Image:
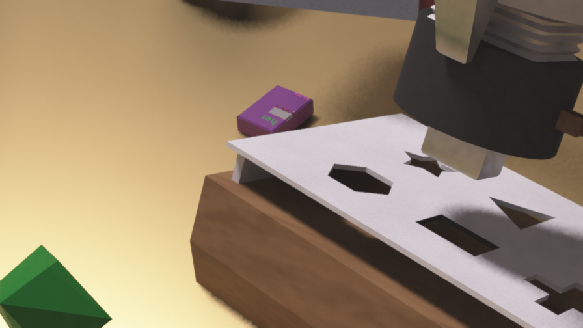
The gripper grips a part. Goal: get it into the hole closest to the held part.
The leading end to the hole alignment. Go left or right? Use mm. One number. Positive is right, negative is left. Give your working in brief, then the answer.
Leading end at (459, 164), hole at (457, 234)
Gap along the axis ≈ 17.8 mm
Pushed straight in, it lands at (439, 223)
Its miss has a component of 20.2 px left
Scale that way ≈ 3.77 px/mm
Offset = 20.2 / 3.77 = 5.4 mm
Answer: 5.4

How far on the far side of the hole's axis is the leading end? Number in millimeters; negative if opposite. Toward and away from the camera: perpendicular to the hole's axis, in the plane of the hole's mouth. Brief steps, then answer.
Leading end at (459, 164), hole at (457, 234)
Gap along the axis ≈ 17.8 mm
Pushed straight in, it lands at (439, 223)
Its miss has a component of 4.5 px away from the camera
Scale that way ≈ 1.43 px/mm
Offset = 4.5 / 1.43 = 3.1 mm
Answer: 3.1

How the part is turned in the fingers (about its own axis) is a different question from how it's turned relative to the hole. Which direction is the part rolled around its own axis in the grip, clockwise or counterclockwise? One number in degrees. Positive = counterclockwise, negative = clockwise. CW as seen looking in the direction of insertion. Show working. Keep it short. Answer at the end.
Across its leading end, its midline runs from (433, 151) to (486, 178)
Square in the fingers, that would run from (433, 151) to (486, 178)
So it's rolled about 0°
Answer: 0

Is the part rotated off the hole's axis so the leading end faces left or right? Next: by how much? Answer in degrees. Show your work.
Leading end at (459, 164)
30 mm back along its center line: (495, 57)
If it were straight, that would be at (494, 58)
The difference has a component of 1.0 px right
At about 3.97 px/mm, that's 1.0 / 3.97 = 0.3 mm
Its tail end leans asin(0.3 / 30) = 1° that way, so its leading end points left
Answer: left, 1°

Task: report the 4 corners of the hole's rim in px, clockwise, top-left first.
(415, 221), (441, 214), (500, 247), (474, 256)

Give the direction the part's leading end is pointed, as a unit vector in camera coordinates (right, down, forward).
[-0.26, 0.91, 0.32]

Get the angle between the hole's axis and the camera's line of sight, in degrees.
67°

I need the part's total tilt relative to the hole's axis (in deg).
3°
